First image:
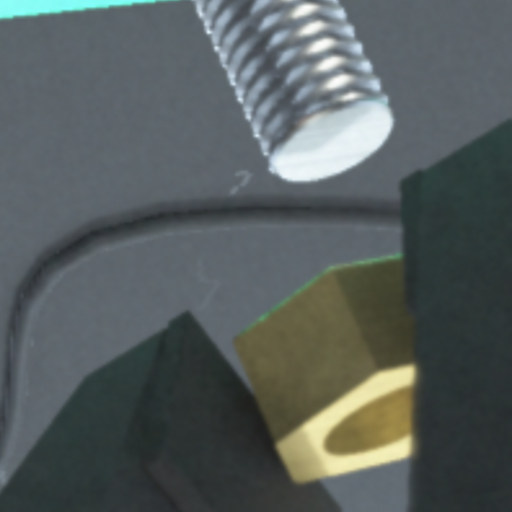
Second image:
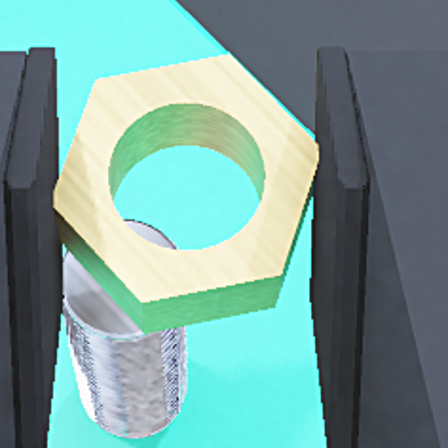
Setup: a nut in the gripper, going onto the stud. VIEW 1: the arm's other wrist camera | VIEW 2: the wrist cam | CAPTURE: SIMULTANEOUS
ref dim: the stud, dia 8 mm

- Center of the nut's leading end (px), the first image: [344, 315]
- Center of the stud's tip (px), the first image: [334, 144]
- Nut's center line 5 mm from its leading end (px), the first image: [379, 390]
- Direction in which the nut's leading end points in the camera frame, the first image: [-0.39, -0.85, 0.36]
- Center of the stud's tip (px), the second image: [121, 276]
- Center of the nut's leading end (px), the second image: [186, 215]
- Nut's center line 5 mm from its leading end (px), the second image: [186, 186]
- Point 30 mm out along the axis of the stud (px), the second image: [100, 88]
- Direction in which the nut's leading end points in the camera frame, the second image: [0.00, 0.33, 0.94]
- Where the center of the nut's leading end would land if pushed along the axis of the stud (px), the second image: [186, 263]
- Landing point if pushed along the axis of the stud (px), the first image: [283, 183]
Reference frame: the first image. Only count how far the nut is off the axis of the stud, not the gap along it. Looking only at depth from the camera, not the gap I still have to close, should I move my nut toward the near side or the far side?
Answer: Toward the near side.
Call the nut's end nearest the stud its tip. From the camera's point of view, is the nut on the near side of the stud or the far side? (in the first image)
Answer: The far side.
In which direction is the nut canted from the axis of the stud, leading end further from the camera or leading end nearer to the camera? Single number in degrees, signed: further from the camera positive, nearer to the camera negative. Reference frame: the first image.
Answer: 1
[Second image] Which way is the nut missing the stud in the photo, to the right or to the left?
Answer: It's missing it to the right.
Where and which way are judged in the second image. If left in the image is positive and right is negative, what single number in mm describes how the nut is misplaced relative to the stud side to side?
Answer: -4.0 mm
